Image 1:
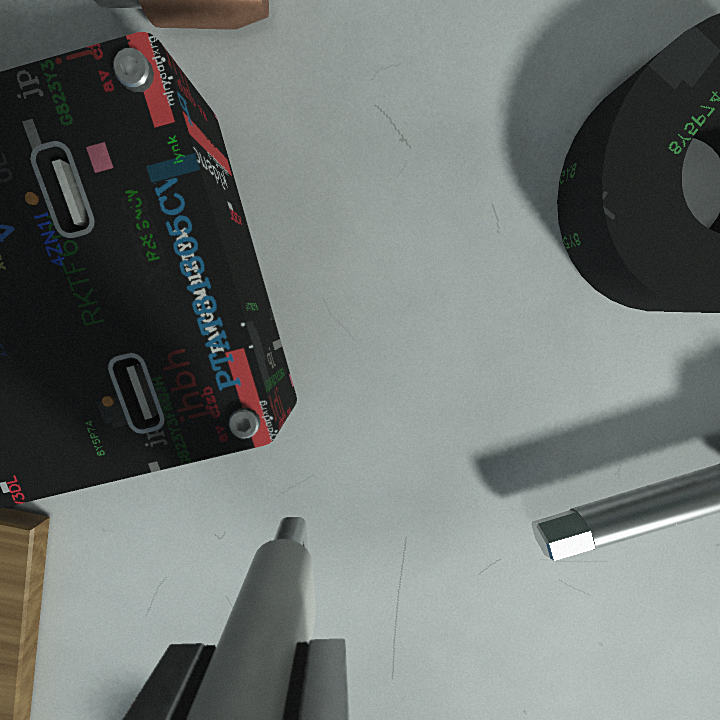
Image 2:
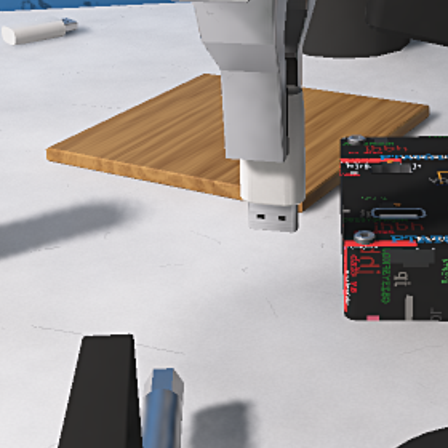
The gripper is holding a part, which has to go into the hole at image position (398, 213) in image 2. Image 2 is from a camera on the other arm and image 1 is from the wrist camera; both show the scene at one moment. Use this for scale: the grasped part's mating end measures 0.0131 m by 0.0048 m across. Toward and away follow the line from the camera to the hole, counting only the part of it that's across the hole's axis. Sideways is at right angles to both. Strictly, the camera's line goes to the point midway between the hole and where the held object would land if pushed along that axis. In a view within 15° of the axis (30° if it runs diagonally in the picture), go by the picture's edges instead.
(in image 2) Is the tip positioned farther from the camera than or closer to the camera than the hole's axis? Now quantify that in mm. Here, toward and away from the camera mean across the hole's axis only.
22.8 mm closer
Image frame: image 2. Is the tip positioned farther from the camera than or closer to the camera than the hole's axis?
Closer
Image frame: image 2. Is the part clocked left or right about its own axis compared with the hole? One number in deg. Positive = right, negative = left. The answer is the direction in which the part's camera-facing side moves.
-12
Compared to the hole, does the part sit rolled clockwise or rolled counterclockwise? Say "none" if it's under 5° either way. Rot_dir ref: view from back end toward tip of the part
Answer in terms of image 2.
Clockwise
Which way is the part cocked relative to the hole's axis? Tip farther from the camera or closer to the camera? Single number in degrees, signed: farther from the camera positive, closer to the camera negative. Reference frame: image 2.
0
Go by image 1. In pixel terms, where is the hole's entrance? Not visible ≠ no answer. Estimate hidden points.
(136, 394)
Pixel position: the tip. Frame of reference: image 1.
(295, 548)
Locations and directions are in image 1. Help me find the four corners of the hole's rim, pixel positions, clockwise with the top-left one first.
(110, 362), (138, 355), (162, 424), (135, 431)
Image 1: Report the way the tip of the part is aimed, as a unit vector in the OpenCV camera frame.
[0.00, -0.16, 0.99]
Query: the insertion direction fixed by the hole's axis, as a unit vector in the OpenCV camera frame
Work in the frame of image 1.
[0.00, -0.16, 0.99]
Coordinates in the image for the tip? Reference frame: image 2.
(273, 227)
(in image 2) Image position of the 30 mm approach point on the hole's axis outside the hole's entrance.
(400, 112)
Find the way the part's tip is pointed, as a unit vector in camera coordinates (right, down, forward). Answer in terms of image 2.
[0.03, 0.94, 0.34]
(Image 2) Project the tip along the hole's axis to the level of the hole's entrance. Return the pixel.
(274, 246)
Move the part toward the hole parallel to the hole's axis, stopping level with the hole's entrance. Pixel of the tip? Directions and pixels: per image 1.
(300, 529)
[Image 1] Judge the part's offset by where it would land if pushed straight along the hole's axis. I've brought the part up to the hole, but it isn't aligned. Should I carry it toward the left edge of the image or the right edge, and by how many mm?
The left edge, 40.9 mm
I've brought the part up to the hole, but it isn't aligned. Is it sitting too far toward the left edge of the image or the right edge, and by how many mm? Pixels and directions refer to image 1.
The right edge, 40.9 mm
